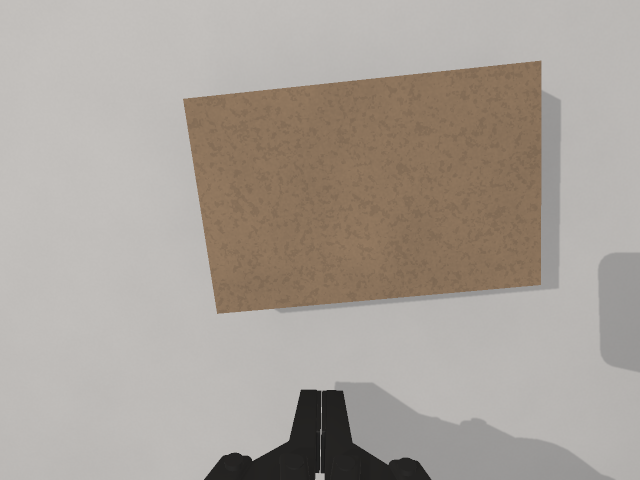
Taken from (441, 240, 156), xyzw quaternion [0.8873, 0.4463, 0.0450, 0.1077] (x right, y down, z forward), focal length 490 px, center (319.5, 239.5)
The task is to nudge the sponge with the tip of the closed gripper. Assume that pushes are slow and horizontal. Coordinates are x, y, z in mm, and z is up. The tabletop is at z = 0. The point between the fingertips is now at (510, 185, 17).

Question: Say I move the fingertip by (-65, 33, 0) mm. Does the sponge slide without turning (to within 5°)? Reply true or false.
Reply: false
